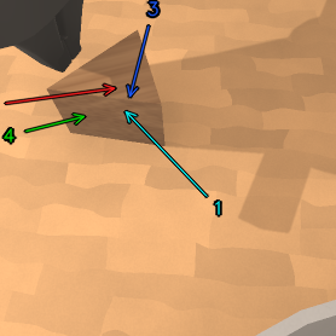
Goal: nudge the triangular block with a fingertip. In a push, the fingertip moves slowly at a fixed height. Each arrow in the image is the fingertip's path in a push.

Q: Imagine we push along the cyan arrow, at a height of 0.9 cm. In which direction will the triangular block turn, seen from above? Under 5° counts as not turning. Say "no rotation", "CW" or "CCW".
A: CCW
